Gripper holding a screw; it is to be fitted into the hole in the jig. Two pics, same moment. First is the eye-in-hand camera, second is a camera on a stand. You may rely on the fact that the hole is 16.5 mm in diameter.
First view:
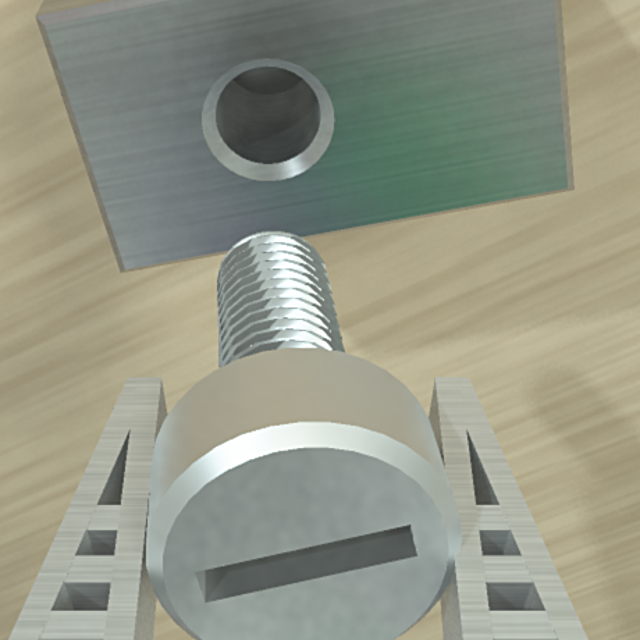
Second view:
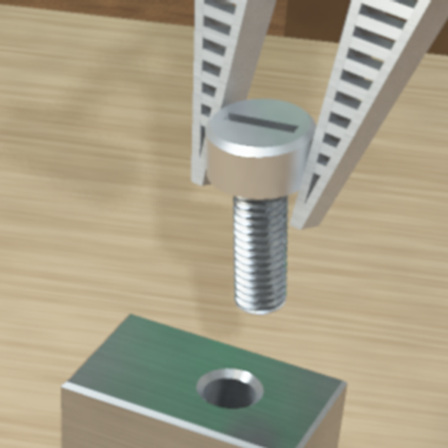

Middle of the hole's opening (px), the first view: (268, 121)
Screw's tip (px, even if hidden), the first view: (271, 278)
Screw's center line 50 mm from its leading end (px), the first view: (299, 507)
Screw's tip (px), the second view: (260, 300)
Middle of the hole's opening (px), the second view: (230, 388)
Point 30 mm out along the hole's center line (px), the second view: (237, 305)
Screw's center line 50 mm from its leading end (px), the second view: (260, 150)
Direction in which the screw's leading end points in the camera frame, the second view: [0.04, 0.71, 0.70]
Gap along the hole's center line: 25.2 mm
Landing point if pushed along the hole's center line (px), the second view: (253, 369)
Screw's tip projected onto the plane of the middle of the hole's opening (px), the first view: (270, 195)
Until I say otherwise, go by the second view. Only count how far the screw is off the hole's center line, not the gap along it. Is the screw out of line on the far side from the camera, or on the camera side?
On the far side from the camera, 11.0 mm.
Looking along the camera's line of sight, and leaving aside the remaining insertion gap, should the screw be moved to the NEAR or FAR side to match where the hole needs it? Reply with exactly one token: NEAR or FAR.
NEAR
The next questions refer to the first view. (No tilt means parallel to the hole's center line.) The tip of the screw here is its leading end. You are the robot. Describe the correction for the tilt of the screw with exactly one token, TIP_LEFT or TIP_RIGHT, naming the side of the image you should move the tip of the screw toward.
TIP_RIGHT
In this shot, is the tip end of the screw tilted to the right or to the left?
It's tilted to the left.
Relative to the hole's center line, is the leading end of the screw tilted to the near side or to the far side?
Far side
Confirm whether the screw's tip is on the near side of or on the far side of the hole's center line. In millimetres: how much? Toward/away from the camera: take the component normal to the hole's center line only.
Far side, 12.9 mm
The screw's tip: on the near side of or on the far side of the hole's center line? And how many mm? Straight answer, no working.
Far side, 12.9 mm
